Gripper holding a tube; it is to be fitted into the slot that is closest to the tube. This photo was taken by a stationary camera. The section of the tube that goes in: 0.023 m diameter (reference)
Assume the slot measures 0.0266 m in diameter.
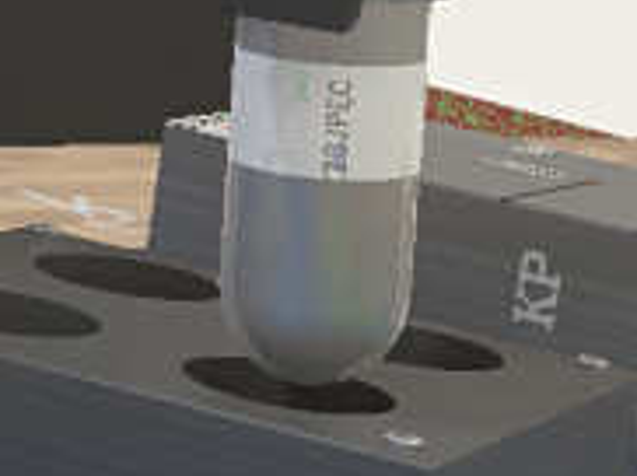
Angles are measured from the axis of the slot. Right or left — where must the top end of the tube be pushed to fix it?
It must be pushed to the right.
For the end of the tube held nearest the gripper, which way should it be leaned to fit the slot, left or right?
right
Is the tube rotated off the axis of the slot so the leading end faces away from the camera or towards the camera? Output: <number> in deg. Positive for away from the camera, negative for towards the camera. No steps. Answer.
1
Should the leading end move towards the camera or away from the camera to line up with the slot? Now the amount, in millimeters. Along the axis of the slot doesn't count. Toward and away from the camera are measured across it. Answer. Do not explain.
1 mm away
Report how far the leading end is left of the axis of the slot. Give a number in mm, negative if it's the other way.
-2
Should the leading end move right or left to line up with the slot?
Left
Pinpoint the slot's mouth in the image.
(288, 385)
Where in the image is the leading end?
(307, 380)
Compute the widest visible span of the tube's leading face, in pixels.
38
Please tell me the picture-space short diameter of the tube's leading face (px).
9
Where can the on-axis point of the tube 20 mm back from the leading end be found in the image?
(318, 221)
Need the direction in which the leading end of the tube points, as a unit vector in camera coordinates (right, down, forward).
[-0.04, 0.99, 0.13]
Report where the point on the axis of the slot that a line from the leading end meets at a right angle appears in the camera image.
(290, 374)
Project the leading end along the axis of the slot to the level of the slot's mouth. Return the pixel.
(305, 390)
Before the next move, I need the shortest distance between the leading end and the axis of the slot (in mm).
3
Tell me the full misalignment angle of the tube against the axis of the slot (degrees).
5
